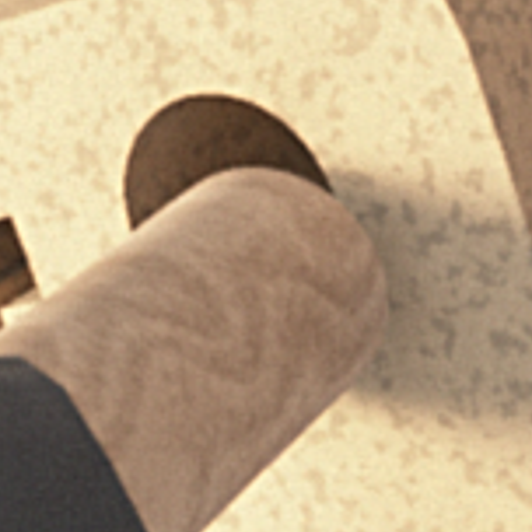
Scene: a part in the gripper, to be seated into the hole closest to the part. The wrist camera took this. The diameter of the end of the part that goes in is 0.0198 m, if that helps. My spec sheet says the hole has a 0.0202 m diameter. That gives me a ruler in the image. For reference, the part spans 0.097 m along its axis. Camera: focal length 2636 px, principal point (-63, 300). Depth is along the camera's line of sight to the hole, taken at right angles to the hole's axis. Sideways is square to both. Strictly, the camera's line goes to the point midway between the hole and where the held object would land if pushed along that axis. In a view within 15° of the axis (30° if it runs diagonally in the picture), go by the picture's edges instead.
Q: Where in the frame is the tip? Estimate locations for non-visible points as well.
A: (279, 279)
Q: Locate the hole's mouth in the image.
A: (228, 213)
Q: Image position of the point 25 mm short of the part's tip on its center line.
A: (138, 400)
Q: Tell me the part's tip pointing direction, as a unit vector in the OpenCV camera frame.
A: [0.51, -0.35, 0.79]
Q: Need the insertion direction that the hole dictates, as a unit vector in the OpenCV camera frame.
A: [0.60, -0.35, 0.72]
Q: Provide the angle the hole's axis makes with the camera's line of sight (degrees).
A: 38°
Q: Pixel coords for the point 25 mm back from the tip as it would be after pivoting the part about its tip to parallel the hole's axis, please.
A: (104, 399)
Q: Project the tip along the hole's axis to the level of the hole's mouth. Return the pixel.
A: (285, 275)
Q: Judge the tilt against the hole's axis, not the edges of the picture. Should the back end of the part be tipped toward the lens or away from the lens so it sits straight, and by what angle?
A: Away from the lens, 6°
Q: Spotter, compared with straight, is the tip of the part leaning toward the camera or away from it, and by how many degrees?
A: Away from the camera, 6°
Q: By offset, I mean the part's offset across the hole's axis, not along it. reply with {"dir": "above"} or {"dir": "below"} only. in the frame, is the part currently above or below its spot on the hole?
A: {"dir": "below"}
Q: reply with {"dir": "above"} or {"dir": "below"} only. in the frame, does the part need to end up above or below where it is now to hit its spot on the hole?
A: {"dir": "above"}
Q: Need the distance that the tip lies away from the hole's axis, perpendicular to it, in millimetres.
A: 6.7 mm
